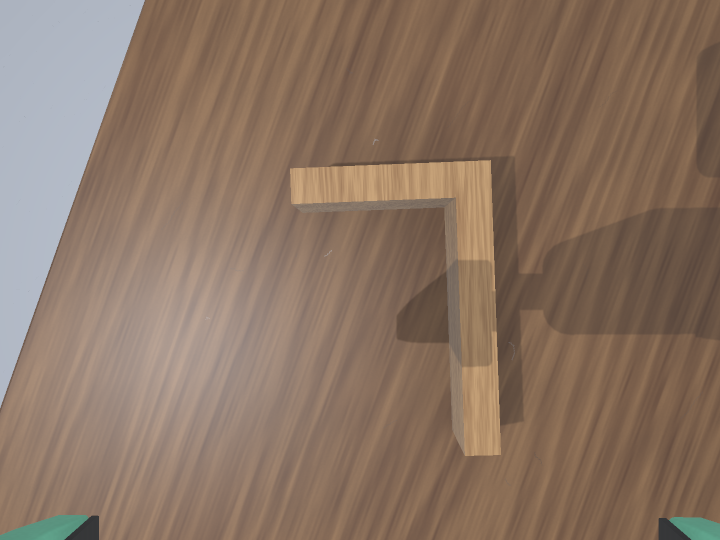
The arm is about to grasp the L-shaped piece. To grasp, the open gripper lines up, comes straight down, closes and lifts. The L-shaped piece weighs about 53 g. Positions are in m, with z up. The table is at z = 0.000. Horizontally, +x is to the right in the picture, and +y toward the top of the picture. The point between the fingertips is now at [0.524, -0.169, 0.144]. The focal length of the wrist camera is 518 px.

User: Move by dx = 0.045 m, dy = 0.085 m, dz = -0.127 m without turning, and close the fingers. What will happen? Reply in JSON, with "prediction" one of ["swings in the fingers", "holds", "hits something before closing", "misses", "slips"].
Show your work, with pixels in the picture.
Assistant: Open fingertips: [357, 190] and [601, 187]
Their height above the table: 0.017 m
Way in: a finger hits the L-shaped piece at [353, 194].
Answer: {"prediction": "hits something before closing"}

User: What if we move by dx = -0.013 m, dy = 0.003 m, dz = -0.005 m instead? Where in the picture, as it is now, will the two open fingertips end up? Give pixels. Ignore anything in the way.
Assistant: [46, 510] and [574, 512]
